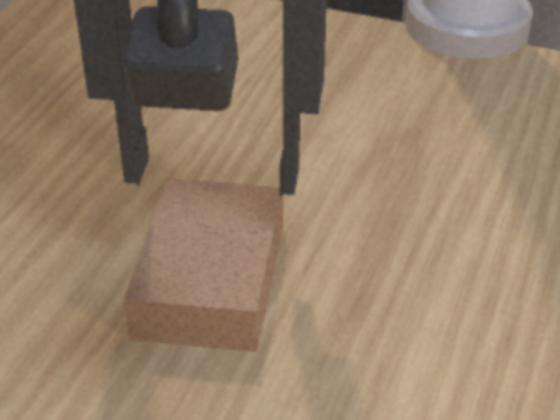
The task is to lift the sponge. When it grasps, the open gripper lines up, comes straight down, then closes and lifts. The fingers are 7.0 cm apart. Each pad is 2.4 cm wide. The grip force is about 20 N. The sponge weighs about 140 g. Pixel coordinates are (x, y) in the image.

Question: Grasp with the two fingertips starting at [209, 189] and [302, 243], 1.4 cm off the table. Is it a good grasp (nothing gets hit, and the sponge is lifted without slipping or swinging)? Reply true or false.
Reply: false
